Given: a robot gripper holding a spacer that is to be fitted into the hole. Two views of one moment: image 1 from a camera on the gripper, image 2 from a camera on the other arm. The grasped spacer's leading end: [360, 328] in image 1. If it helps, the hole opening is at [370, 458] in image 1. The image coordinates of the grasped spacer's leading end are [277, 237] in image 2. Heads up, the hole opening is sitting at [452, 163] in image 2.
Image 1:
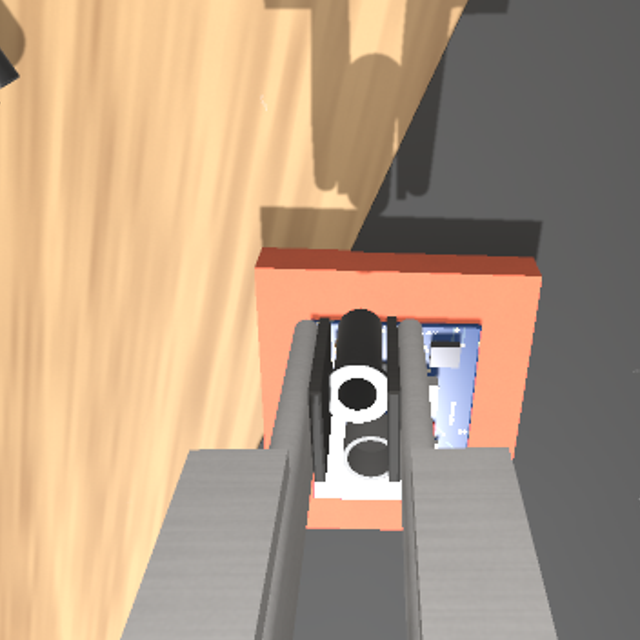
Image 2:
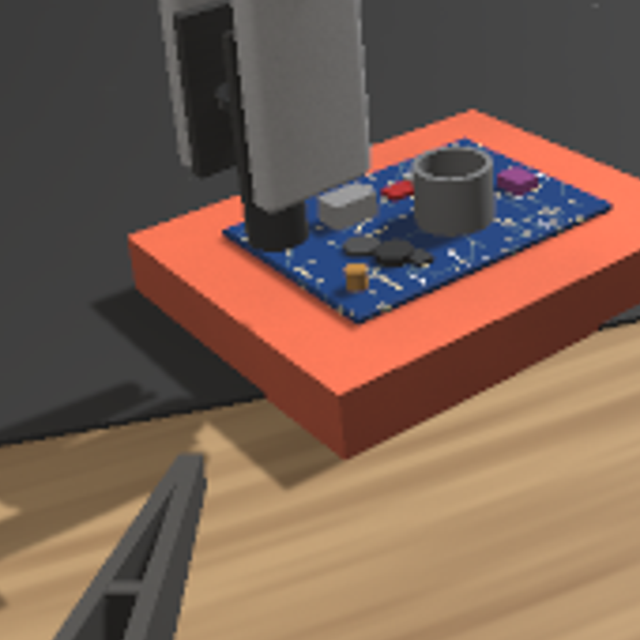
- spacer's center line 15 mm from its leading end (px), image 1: [359, 360]
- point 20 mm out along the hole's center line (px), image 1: [370, 510]
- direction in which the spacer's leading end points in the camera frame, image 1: [0.00, -0.48, 0.88]
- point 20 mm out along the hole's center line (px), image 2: [447, 67]
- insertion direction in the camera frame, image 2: [0.05, 0.91, 0.41]
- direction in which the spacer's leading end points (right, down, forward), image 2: [0.05, 0.91, 0.41]
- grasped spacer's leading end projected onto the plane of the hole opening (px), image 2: [278, 242]
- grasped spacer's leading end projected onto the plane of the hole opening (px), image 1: [360, 326]

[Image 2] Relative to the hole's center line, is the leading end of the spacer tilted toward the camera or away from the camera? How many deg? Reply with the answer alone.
0 degrees

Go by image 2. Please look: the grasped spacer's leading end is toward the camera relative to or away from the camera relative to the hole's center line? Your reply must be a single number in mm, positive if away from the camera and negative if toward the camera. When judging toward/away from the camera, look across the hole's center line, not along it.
-27.3

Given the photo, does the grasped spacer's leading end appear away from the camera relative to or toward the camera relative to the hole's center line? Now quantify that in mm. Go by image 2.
27.3 mm toward

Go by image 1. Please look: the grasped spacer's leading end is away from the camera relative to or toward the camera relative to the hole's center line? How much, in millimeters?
42.9 mm toward

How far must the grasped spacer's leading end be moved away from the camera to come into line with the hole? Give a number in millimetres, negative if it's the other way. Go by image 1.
42.9
